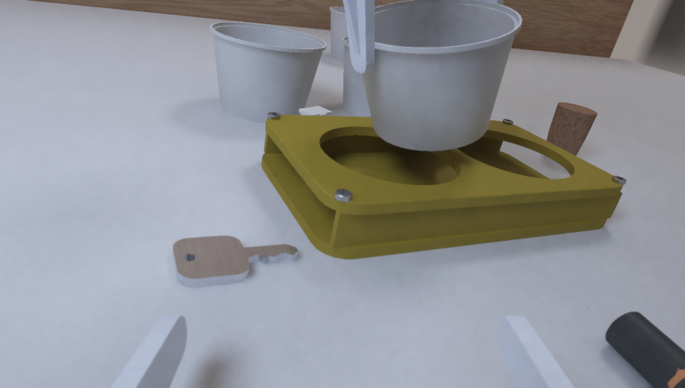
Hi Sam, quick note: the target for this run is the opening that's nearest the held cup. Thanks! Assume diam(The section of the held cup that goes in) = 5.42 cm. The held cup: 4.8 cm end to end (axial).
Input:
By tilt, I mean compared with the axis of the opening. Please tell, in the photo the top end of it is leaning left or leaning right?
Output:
left

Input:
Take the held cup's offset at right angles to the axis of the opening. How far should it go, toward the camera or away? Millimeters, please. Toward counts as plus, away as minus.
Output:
+19.9 mm

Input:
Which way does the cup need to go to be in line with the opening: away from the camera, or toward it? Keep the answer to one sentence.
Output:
It needs to go toward the camera.

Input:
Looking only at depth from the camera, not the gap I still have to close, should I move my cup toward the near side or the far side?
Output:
Toward the near side.

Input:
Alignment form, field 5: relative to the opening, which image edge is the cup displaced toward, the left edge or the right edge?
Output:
Right edge

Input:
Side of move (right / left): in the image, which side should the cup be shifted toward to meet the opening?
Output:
Left

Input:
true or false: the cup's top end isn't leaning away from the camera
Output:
true

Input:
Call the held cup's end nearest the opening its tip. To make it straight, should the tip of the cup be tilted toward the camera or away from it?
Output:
The tip should be tilted 12° toward the camera.
